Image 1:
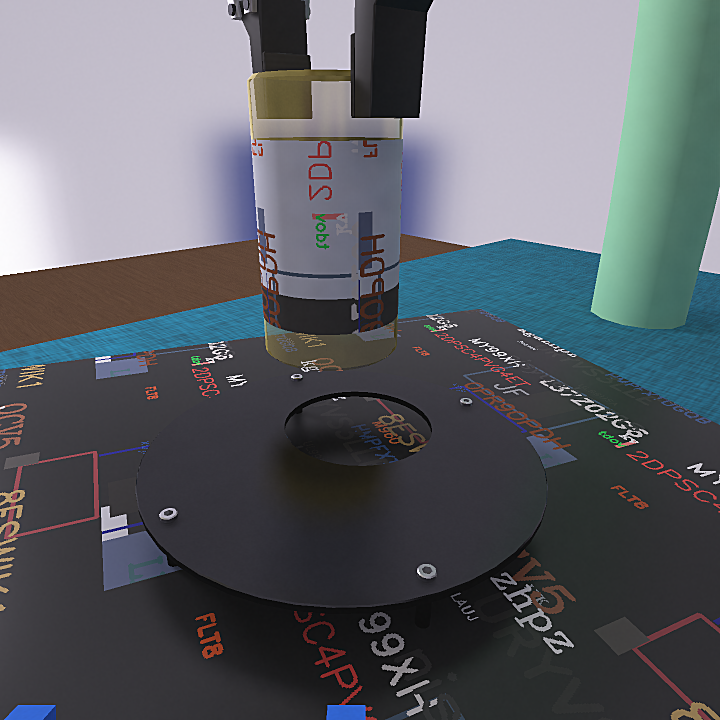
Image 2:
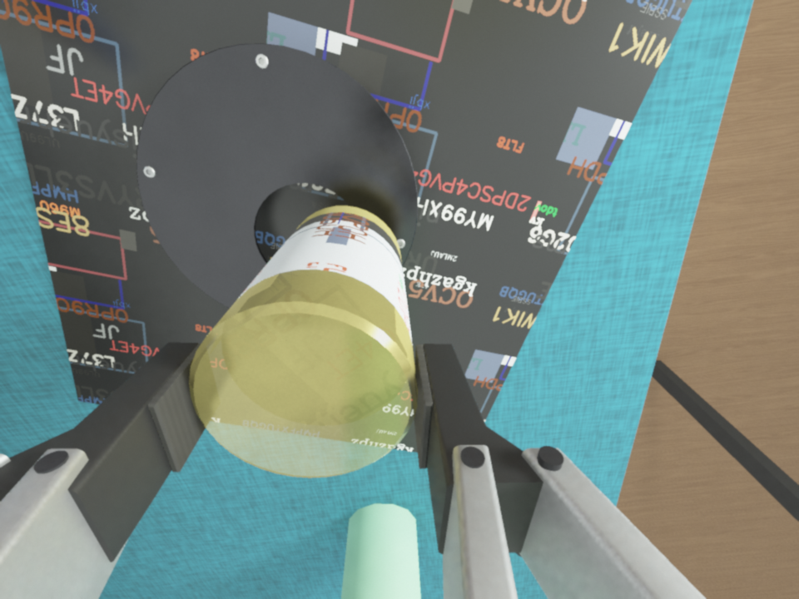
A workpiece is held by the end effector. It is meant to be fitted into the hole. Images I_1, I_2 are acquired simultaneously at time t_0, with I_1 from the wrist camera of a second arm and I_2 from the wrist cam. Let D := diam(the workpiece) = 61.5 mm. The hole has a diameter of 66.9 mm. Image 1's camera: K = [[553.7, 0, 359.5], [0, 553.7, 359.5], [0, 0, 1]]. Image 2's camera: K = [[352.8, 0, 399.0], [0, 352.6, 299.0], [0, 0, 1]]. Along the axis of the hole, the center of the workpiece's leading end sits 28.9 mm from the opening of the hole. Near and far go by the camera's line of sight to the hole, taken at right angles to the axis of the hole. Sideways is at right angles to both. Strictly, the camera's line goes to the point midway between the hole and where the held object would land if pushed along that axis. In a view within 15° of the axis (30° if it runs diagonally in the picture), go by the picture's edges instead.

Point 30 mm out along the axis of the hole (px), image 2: (297, 255)
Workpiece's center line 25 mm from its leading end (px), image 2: (341, 278)
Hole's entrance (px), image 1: (358, 424)

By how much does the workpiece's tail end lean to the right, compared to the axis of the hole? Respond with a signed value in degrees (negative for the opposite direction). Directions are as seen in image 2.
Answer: 0
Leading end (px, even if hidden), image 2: (345, 260)
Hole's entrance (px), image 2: (308, 238)

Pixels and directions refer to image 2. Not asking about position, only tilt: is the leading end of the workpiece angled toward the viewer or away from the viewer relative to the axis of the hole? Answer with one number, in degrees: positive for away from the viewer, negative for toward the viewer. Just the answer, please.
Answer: 1

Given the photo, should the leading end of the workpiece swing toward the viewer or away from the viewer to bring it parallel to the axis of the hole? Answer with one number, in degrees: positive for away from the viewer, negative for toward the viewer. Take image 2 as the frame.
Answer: -1
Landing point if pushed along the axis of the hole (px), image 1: (331, 400)
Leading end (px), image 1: (331, 346)
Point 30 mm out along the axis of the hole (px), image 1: (359, 363)
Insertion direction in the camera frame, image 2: [-0.03, -0.46, 0.89]
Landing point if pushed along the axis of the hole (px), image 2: (350, 244)
